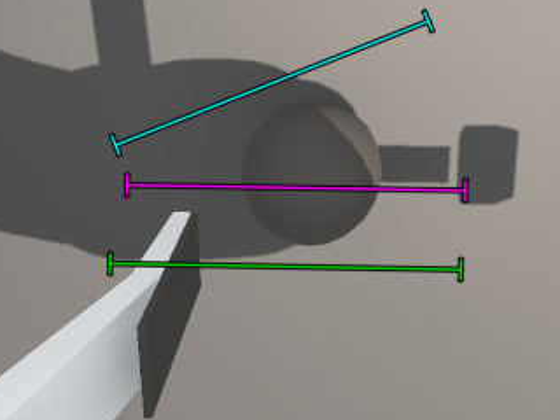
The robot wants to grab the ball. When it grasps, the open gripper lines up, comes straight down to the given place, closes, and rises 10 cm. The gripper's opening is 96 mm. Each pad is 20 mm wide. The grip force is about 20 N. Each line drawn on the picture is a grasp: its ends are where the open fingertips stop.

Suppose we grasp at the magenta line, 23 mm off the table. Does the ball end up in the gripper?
Yes
